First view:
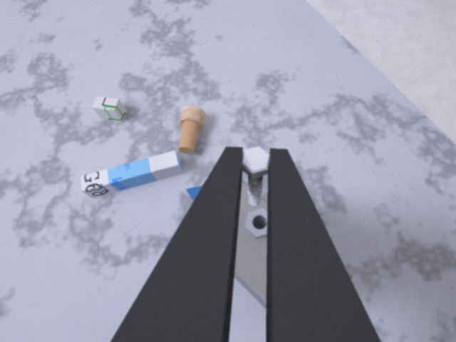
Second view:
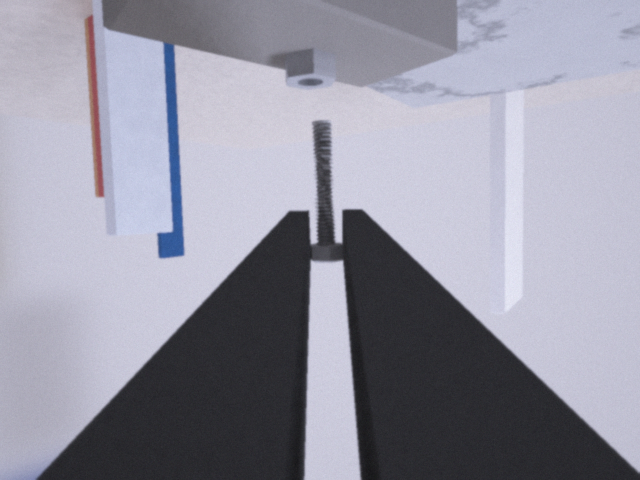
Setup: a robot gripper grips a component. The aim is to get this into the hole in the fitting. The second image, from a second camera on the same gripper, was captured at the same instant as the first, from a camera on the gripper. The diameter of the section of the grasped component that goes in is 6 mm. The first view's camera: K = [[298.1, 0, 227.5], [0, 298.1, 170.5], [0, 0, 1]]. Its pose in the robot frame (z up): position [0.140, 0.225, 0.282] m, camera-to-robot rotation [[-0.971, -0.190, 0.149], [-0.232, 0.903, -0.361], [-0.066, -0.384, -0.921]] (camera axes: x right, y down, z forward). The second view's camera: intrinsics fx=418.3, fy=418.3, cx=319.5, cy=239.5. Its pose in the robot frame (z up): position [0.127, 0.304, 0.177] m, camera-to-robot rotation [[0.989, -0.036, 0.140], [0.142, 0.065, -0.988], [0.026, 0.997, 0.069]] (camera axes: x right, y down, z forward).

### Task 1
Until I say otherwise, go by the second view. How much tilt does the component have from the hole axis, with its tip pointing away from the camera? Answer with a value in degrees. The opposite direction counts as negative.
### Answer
-3.4
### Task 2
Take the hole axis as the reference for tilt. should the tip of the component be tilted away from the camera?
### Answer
yes
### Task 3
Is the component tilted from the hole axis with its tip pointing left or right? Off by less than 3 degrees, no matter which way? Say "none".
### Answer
none
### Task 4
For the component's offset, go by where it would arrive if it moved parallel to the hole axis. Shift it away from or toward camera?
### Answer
Toward
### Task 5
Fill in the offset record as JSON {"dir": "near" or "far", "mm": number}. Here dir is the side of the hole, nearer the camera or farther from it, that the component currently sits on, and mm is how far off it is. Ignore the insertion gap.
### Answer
{"dir": "far", "mm": 8}
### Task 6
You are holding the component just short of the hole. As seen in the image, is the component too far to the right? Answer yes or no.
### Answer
Yes
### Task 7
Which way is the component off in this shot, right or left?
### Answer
It's off to the right.
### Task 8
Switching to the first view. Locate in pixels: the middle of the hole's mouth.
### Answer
[259, 222]
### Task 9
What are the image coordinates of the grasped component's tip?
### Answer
[254, 200]
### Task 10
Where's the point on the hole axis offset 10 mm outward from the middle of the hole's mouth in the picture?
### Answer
[260, 217]
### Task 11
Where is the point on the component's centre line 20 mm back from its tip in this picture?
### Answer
[255, 182]
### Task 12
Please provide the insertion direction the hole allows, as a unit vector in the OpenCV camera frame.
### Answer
[0.07, 0.38, 0.92]
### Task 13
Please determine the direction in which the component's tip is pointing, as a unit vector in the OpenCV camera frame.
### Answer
[0.07, 0.44, 0.90]
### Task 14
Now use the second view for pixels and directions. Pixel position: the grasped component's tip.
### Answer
[321, 121]
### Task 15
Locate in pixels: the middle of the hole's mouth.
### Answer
[310, 82]
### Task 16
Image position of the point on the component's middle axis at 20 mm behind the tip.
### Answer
[324, 192]
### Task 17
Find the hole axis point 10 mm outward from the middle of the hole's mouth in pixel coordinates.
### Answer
[311, 121]
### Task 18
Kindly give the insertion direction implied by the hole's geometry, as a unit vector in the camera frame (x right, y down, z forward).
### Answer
[-0.03, -1.00, -0.07]
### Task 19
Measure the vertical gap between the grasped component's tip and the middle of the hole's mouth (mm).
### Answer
8
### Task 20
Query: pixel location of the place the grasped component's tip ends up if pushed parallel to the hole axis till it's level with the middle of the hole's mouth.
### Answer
[321, 90]
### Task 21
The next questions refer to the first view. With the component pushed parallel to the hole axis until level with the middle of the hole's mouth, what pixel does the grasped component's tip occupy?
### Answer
[254, 205]
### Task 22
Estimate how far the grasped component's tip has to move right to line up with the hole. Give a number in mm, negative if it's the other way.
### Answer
2
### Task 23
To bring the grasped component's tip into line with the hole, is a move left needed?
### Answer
no
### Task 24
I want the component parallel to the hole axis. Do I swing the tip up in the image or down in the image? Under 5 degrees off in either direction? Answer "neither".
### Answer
neither
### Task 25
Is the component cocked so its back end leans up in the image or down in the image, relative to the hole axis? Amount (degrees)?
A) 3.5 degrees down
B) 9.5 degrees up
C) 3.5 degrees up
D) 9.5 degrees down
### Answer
C
